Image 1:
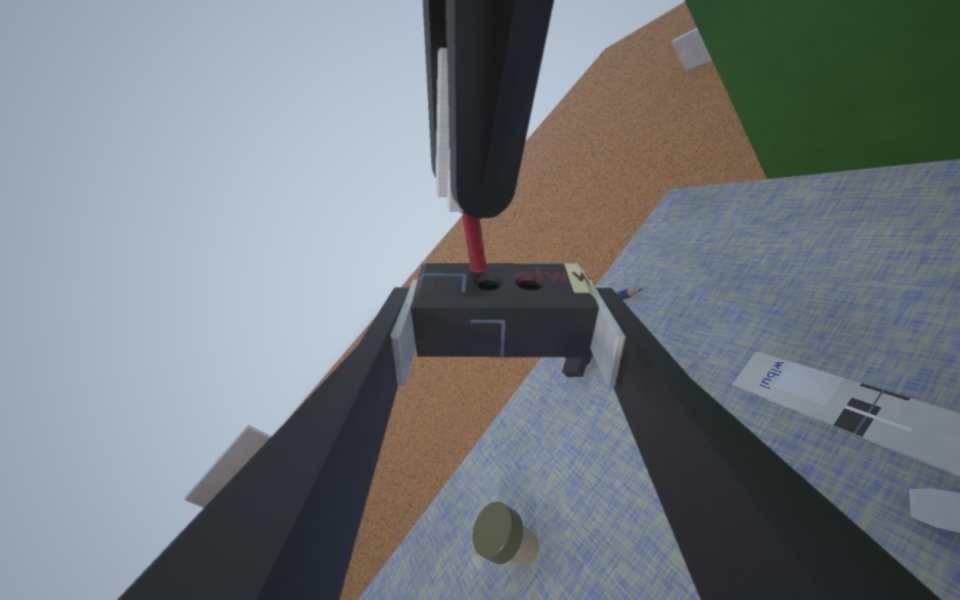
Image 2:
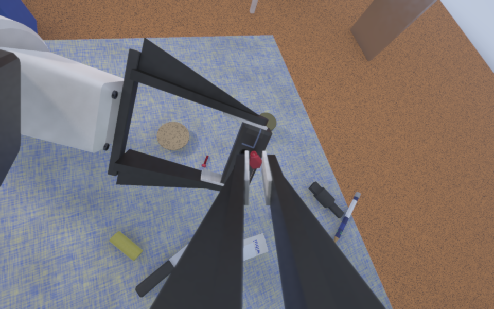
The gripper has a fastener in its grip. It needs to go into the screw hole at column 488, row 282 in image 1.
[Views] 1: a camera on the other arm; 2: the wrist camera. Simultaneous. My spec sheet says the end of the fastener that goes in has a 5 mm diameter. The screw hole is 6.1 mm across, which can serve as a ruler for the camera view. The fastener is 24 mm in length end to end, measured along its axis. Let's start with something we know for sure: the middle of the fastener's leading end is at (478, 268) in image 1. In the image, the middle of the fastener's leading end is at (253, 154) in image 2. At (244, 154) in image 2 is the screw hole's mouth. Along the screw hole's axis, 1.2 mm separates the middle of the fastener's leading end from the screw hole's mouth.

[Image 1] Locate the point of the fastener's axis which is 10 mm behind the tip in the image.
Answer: (474, 238)

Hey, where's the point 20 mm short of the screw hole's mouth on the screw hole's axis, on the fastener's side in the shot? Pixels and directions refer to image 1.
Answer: (489, 217)

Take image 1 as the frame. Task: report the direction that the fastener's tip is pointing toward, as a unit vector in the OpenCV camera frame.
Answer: [0.12, 0.79, 0.61]

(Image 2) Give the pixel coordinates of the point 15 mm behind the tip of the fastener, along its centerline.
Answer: (254, 159)

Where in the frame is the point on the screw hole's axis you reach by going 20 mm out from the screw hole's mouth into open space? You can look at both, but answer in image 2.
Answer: (244, 164)

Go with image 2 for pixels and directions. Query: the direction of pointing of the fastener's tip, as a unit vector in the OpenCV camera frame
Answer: [-0.02, -0.22, 0.98]

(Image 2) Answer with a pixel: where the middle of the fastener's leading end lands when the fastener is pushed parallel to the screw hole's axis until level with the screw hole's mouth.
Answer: (253, 153)

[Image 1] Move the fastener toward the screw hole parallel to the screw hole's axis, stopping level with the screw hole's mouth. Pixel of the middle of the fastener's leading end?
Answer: (478, 271)

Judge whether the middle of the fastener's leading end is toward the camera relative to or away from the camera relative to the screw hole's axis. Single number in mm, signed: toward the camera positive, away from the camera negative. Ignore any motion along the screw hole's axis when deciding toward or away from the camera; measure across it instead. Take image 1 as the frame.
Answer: -5.9

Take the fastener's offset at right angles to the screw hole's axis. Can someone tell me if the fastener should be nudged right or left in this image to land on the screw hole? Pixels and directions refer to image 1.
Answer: It should be nudged right.

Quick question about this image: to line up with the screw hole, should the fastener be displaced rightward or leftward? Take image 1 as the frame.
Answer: It should be displaced rightward.

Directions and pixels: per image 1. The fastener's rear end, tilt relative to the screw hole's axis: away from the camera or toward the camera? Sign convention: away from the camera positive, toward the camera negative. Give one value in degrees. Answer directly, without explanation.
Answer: -2

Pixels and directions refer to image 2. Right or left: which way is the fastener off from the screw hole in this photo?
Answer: It's off to the right.
